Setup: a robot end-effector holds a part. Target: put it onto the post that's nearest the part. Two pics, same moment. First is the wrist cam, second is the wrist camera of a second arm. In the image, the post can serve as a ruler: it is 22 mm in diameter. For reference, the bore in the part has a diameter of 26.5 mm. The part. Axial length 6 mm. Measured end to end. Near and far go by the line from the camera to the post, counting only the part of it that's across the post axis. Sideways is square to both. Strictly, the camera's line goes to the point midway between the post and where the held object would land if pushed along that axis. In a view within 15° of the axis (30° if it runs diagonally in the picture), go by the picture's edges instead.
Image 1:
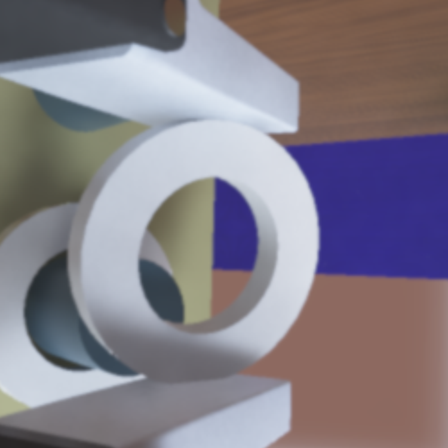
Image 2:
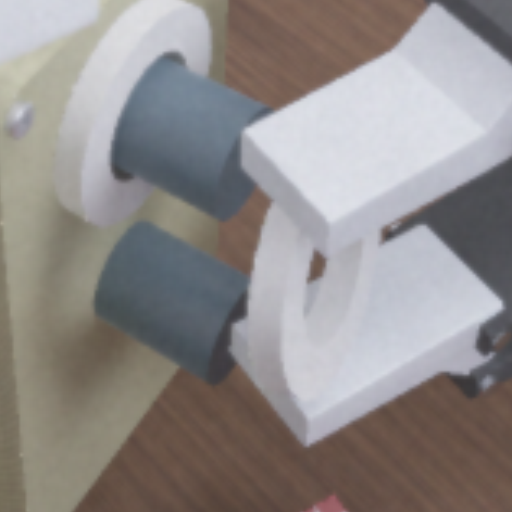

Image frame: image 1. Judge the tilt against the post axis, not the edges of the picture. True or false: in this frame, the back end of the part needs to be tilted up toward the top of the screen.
True
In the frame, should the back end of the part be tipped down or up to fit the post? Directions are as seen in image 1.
up
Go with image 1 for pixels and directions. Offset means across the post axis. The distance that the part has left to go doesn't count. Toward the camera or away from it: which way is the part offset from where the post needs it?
Away
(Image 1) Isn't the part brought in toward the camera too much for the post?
No
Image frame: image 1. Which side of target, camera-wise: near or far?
Far.
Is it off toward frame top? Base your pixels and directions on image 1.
Yes
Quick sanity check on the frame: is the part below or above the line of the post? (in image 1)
Above
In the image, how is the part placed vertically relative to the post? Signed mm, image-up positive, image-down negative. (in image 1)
+13 mm
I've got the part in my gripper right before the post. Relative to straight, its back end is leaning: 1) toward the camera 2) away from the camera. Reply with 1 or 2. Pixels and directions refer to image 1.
1
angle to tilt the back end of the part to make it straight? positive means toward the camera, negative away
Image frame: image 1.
-4°
